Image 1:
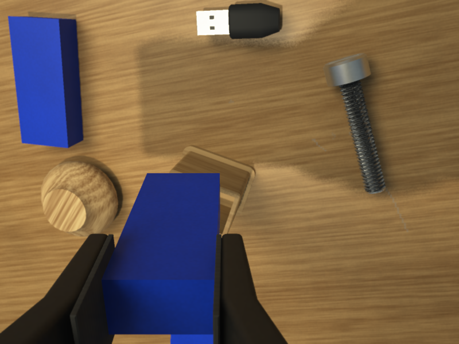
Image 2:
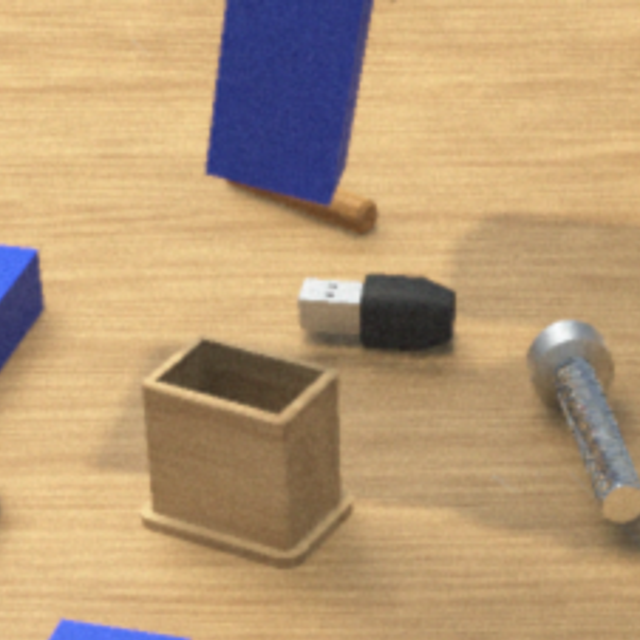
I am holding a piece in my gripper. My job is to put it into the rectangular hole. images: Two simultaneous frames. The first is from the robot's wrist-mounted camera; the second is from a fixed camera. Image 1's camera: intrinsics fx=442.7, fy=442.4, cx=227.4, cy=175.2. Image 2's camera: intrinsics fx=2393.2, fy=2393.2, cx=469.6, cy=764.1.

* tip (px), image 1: (184, 193)
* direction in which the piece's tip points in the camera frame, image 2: [-0.18, 0.69, 0.70]
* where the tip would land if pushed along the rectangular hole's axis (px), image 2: (282, 330)
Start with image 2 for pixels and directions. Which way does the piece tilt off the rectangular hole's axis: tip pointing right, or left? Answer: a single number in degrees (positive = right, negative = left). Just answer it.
-9
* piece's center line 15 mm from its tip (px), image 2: (288, 87)
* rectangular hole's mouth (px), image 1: (198, 205)
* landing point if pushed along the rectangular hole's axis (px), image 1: (207, 163)
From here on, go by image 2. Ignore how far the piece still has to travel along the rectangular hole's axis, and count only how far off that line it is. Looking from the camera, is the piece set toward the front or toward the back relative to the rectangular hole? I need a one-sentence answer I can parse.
It is set toward the back.
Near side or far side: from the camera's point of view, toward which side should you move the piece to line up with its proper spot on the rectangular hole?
Near side
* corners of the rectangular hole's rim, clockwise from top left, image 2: (153, 380), (203, 338), (326, 371), (278, 415)
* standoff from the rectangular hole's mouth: 29 mm
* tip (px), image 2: (276, 170)
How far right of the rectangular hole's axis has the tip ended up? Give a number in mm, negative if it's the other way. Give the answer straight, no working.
7
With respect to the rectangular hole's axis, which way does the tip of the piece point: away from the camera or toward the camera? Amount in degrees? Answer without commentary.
7° away
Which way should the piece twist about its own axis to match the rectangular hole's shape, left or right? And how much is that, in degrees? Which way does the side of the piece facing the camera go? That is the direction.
17° left
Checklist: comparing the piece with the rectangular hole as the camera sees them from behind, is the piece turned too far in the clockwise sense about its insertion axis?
No
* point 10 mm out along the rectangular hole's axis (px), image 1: (191, 216)
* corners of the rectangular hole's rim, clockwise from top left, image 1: (173, 175), (235, 197), (222, 234), (162, 212)
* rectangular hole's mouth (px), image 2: (240, 376)
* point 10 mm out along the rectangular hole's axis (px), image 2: (237, 322)
